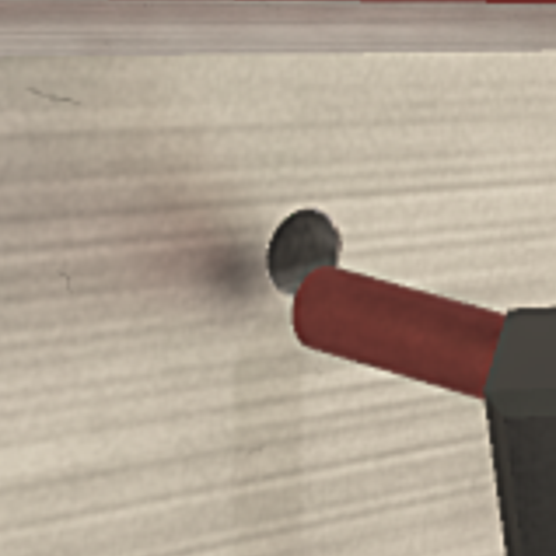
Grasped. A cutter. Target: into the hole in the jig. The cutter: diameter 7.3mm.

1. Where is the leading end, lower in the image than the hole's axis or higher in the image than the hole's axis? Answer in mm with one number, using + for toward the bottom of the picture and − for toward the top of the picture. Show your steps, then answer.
Leading end at (315, 305), hole at (304, 253)
Gap along the axis ≈ 5.0 mm
Pushed straight in, it lands at (277, 291)
Its miss has a component of 44.5 px toward the bottom of the picture
Scale that way ≈ 11.64 px/mm
Offset = 44.5 / 11.64 = 3.8 mm
=> 3.8
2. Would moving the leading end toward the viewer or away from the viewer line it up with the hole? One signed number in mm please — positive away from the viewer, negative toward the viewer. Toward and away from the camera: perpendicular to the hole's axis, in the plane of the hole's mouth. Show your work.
Leading end at (315, 305), hole at (304, 253)
Gap along the axis ≈ 5.0 mm
Pushed straight in, it lands at (277, 291)
Its miss has a component of 12.0 px toward the viewer
Scale that way ≈ 9.09 px/mm
Offset = 12.0 / 9.09 = 1.3 mm
=> 1.3
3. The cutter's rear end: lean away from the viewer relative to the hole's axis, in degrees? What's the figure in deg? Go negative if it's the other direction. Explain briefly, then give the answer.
If it were straight, the cutter would be seen about 42° from end-on
It's seen about 51° from end-on
Its rear end leans 51 - 42 = 9° away from the viewer, so its leading end points toward the viewer
=> 9
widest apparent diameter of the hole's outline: 88 px
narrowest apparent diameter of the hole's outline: 68 px
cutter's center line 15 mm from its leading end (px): (456, 346)
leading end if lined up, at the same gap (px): (342, 267)
